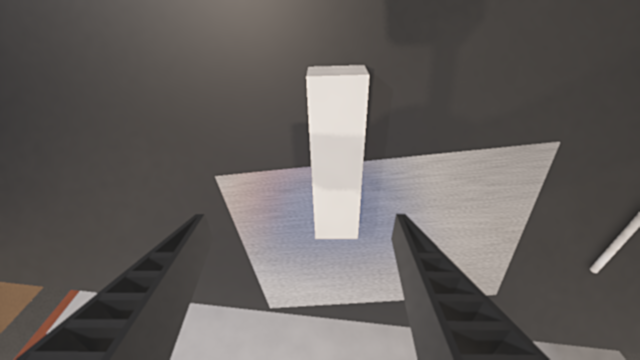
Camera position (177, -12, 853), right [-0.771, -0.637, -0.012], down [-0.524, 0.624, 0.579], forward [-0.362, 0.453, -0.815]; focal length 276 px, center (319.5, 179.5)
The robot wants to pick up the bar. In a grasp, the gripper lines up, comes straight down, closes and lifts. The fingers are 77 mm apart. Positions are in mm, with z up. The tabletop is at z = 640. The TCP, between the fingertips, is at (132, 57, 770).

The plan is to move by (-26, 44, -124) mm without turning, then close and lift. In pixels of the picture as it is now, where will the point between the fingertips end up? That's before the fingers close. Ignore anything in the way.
(304, 167)

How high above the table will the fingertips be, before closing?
7 mm

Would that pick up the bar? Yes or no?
No
